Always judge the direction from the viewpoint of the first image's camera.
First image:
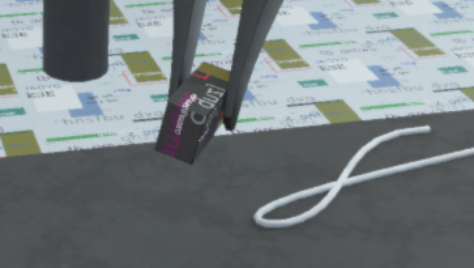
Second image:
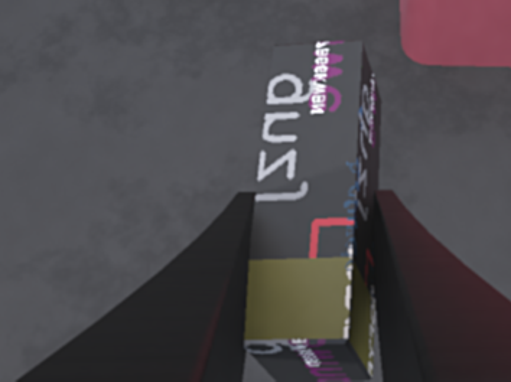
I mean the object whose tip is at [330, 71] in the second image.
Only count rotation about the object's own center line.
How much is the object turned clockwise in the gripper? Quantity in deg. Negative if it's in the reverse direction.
12
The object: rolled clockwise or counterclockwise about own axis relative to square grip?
Clockwise
